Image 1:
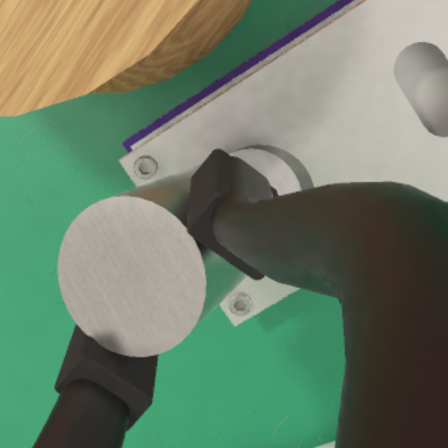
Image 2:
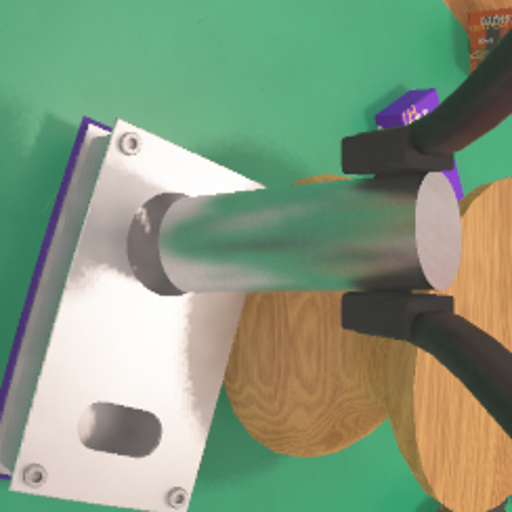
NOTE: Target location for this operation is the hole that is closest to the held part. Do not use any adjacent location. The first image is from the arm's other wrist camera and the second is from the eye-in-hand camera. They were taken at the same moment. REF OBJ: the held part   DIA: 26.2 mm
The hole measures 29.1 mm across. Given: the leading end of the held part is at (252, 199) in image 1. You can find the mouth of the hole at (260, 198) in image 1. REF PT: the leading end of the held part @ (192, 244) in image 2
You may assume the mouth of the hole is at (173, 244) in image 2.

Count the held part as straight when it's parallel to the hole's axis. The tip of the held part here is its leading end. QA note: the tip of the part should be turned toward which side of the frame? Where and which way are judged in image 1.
Left

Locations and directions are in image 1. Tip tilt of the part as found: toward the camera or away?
As found, the tip is tilted 5° away from the camera.

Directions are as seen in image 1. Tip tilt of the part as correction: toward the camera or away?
As correction, the tip should be tilted 5° toward the camera.

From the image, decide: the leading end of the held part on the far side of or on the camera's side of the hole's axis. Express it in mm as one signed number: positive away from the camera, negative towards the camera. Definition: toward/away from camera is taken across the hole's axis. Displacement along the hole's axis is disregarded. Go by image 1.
-1.3

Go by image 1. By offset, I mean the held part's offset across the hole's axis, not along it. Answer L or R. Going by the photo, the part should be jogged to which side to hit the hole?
R

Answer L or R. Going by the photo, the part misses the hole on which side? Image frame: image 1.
L

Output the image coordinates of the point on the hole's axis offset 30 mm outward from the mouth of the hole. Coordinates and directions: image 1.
(258, 236)

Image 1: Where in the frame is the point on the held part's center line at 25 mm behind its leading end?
(221, 218)

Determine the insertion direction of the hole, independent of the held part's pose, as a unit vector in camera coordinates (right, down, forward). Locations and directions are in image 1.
[0.05, -0.19, 0.98]

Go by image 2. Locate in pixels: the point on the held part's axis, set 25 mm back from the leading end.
(267, 240)

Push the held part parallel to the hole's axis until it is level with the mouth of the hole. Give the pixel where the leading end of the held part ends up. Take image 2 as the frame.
(180, 244)

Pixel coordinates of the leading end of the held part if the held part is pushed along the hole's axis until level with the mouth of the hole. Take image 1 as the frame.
(253, 192)

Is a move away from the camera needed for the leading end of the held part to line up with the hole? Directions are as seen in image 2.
No

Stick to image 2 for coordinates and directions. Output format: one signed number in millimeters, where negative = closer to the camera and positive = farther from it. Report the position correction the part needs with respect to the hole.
-2.4
